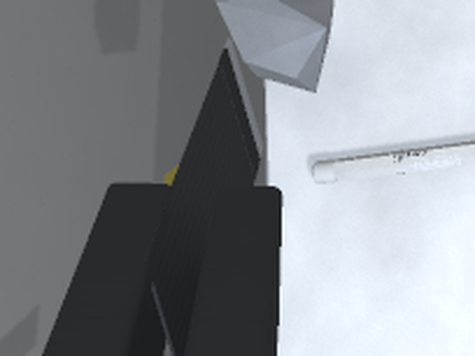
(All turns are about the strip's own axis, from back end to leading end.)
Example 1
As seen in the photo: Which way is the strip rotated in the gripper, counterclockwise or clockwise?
counterclockwise

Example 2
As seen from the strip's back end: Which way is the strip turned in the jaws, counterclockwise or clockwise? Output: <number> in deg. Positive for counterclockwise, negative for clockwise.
19

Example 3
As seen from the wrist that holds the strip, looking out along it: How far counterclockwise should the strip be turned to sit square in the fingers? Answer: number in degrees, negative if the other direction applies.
-19

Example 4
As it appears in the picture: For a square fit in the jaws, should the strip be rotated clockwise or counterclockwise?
clockwise
